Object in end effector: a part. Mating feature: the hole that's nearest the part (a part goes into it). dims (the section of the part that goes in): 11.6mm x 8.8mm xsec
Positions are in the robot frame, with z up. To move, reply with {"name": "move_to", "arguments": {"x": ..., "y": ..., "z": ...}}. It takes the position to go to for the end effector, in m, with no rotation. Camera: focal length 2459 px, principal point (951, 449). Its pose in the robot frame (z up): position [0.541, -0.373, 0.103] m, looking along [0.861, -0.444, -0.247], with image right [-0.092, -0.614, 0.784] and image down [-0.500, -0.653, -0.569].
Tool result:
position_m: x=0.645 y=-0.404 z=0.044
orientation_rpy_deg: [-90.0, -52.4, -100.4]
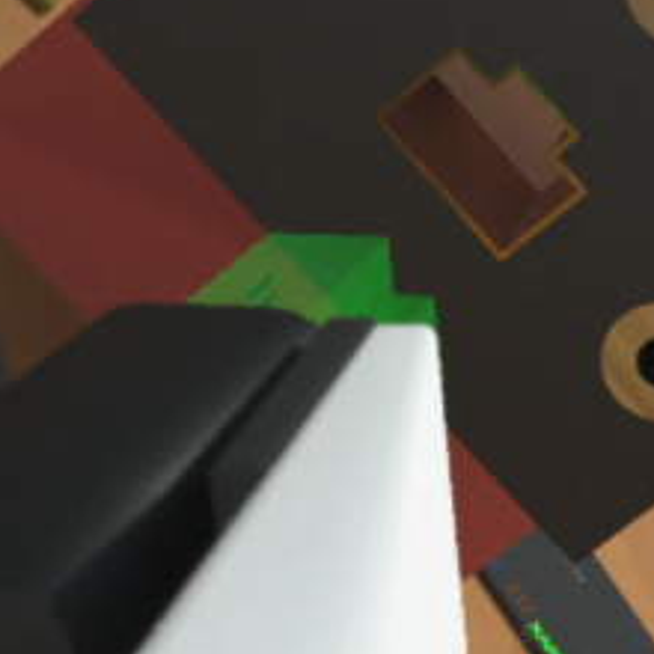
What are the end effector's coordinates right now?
x=0.645 y=-0.404 z=0.044
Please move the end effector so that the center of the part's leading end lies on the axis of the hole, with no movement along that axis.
{"name": "move_to", "arguments": {"x": 0.645, "y": -0.404, "z": 0.044}}
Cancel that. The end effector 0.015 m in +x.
{"name": "move_to", "arguments": {"x": 0.660, "y": -0.404, "z": 0.044}}
